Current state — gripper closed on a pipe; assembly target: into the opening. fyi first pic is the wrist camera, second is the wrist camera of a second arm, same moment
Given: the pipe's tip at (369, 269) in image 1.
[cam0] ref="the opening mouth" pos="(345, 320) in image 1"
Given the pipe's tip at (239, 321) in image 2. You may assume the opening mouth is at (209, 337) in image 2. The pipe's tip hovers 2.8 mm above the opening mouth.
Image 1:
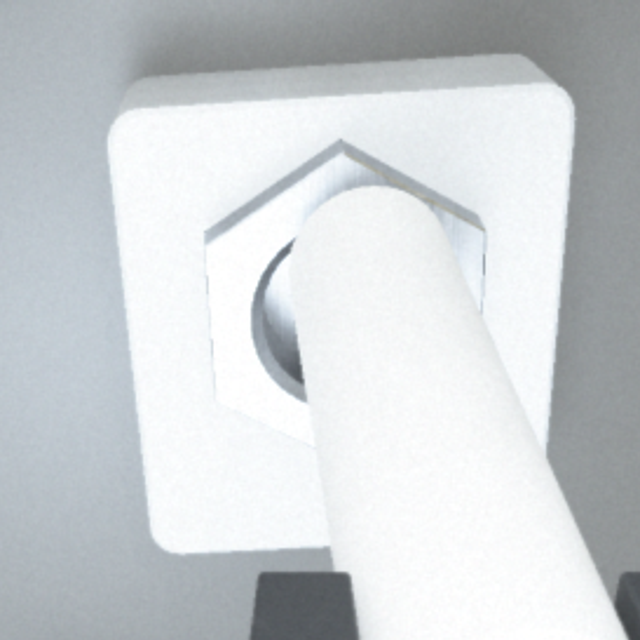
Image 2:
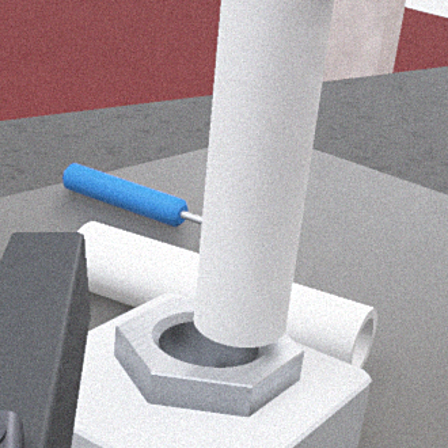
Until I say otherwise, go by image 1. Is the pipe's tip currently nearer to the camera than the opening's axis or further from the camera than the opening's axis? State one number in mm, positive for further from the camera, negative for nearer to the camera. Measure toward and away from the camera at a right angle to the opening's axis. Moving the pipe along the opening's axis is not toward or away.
-7.4
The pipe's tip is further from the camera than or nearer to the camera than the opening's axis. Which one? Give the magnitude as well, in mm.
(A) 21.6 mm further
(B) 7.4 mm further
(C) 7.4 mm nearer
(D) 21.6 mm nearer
C
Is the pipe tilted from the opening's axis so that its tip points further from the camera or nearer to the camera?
nearer
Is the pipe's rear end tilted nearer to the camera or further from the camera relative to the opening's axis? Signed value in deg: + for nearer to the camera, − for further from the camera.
-4
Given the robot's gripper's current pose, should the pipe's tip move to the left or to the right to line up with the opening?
left
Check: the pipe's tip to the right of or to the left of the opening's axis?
right
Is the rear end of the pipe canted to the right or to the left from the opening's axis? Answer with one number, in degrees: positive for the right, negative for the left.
1
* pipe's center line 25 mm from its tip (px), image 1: (390, 340)
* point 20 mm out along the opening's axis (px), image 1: (355, 368)
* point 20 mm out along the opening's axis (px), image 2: (218, 266)
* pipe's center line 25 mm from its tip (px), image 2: (250, 234)
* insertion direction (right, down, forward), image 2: [-0.09, 0.89, 0.46]
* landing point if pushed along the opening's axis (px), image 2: (238, 331)
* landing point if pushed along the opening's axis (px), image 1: (367, 263)
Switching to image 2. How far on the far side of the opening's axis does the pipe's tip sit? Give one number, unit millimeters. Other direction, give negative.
5.4
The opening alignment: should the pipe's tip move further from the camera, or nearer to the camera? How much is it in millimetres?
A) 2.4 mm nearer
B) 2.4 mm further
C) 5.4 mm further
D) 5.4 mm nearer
D
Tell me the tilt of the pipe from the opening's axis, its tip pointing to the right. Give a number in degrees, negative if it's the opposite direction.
1
